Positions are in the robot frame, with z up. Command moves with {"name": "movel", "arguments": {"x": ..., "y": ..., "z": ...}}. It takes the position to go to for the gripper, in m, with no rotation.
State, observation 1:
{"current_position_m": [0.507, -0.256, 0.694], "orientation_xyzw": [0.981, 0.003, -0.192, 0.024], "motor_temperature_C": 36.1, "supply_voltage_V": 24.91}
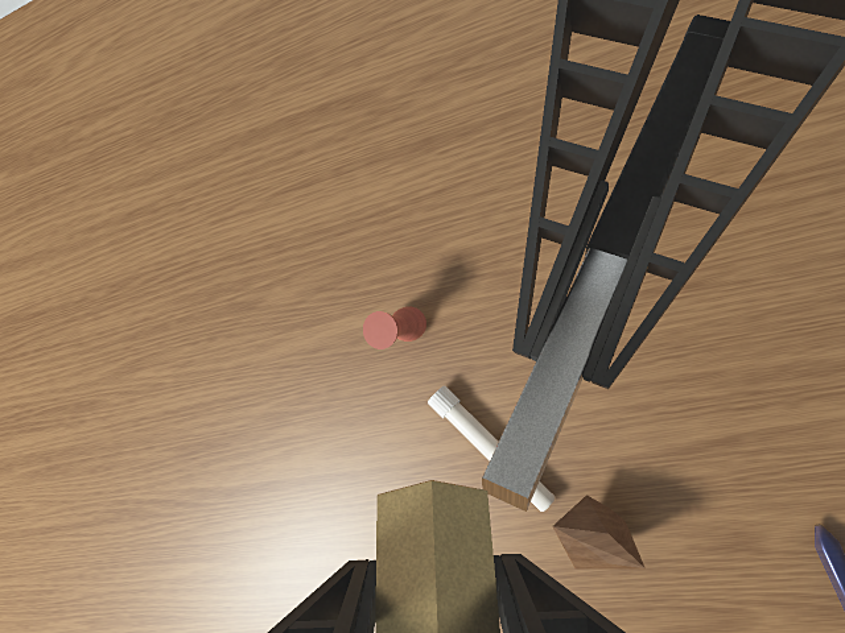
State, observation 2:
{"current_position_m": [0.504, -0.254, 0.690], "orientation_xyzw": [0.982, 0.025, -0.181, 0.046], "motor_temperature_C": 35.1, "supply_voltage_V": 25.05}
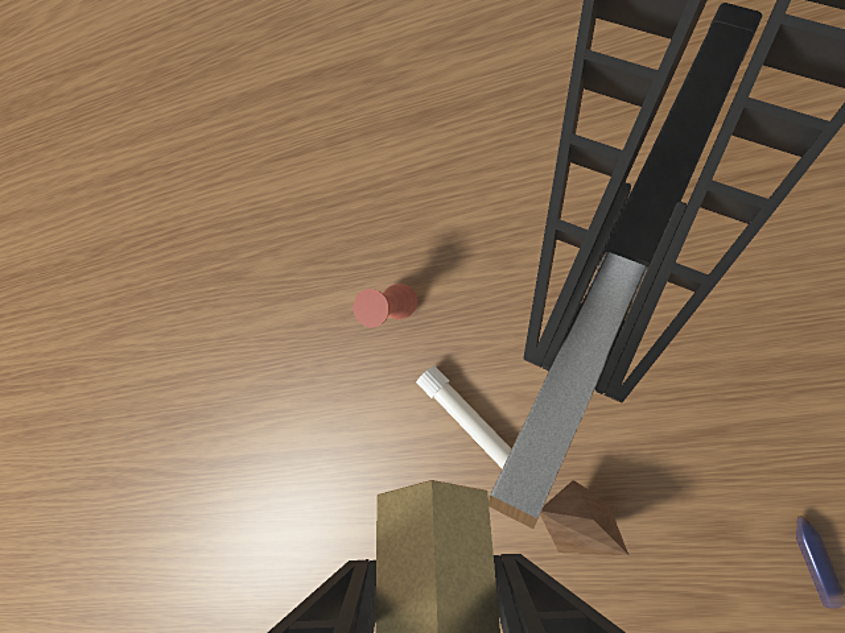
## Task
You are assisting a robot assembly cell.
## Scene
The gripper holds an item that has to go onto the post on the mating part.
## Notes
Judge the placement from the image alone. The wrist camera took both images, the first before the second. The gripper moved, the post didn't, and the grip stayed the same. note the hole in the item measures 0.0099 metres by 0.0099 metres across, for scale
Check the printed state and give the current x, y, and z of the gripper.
[0.504, -0.254, 0.690]

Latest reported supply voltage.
25.05 V

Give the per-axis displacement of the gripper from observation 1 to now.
[-0.003, 0.002, -0.004]
